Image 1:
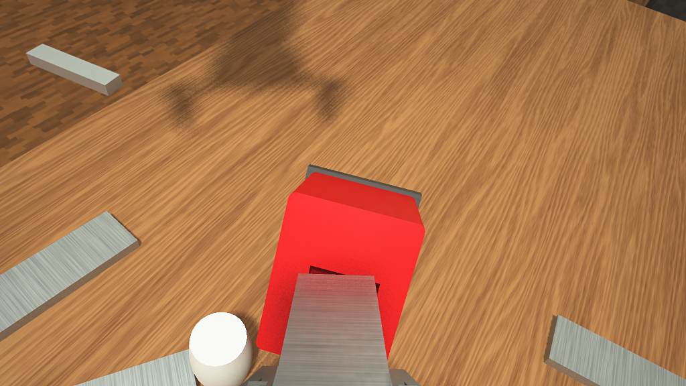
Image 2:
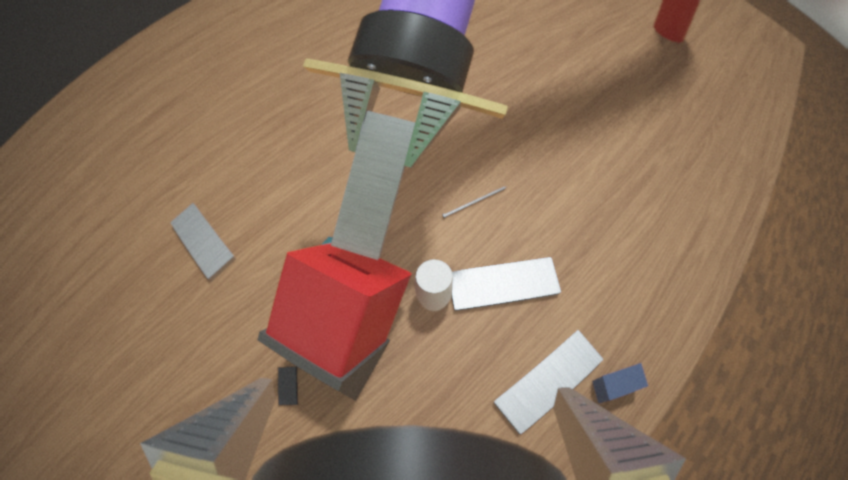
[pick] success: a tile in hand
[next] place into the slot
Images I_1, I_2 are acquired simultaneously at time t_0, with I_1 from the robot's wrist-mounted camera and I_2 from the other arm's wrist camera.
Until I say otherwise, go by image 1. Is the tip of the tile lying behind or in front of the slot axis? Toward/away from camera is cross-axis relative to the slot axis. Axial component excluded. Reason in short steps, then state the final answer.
Image 1: tip at (336, 281), slot at (343, 282)
Image 2: tip at (355, 252), slot at (348, 264)
Let g be the gap along the axis, d the offset away from image 1's camera, and s the offset to the right in image 1
s ≈ -3.0 mm
In image 1 it looks 0.6 mm out along the axis: 0.4 g + 0.92 d + 0.02 s = 0.6
In image 2 it looks 8.3 mm out along the axis: 0.95 g + 0.29 d + 0.11 s = 8.3
Solving: g = 10.2 mm, d = -3.7 mm
=> In front
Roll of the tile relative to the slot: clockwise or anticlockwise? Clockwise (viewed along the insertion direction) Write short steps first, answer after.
Across its tip, its midline runs from (298, 280) to (373, 282)
Matched to the slot, that would run from (299, 273) to (372, 289)
So it's rolled about 12° anticlockwise
=> Anticlockwise
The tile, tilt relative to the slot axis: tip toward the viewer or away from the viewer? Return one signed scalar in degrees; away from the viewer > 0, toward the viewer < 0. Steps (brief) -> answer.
If it were straight, the tile would be seen about 24° from end-on
It's seen about 27° from end-on
Its back end leans 27 - 24 = 3° away from the viewer, so its tip points toward the viewer
=> -3
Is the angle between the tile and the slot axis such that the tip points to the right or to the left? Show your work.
Tip at (336, 281)
50 mm back along its center line: (333, 358)
If it were straight, that would be at (318, 347)
The difference has a component of 17.3 px to the right
At about 3.35 px/mm, that's 17.3 / 3.35 = 5.2 mm
Its back end leans asin(5.2 / 50) = 6° that way, so its tip points to the left
=> Left
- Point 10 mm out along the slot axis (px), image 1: (341, 291)
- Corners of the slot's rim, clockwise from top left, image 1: (310, 265), (380, 283), (376, 298), (306, 280)
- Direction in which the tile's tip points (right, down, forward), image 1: [0.00, -0.27, 0.96]
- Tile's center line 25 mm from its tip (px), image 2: (365, 213)
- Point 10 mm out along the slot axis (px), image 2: (353, 249)
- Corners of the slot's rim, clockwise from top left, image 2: (326, 254), (331, 253), (371, 273), (367, 275)
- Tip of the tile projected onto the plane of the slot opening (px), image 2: (350, 266)
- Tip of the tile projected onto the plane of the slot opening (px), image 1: (338, 272)
